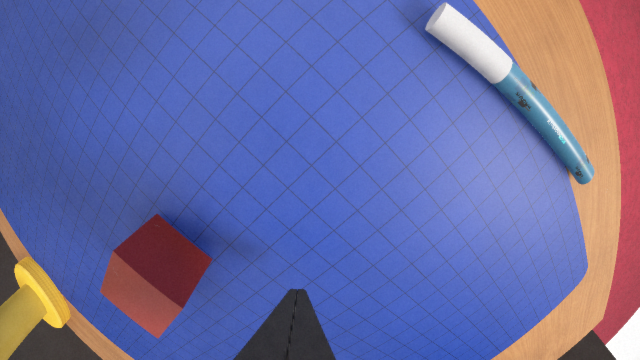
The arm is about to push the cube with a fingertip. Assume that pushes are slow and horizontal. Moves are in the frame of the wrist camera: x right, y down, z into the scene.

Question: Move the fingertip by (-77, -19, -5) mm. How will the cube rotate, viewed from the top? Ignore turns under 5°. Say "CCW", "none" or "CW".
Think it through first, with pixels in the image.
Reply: The push goes from (298, 292) to (146, 246).
In the image, it goes mostly left.
The center of mass is at (154, 276).
The push's line passes above the center of mass.
Pushing left, above the center of mass, turns it counterclockwise.
Answer: CCW
